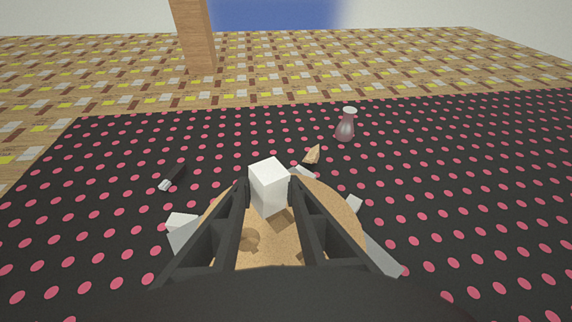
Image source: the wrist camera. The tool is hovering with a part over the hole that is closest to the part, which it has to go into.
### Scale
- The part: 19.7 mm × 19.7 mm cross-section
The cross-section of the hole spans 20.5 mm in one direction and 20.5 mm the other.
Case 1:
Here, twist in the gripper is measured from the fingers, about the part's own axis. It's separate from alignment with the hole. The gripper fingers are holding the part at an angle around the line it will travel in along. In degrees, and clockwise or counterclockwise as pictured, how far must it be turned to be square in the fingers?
30.6 degrees, clockwise
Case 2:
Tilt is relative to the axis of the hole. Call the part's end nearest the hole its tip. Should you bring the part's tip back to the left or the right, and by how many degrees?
The right, 4.5°
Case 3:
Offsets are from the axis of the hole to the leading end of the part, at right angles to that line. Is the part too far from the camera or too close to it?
Too close to the camera, by 3 mm.
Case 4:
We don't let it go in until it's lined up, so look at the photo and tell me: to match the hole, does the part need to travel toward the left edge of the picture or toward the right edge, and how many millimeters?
Toward the right edge, 9 mm
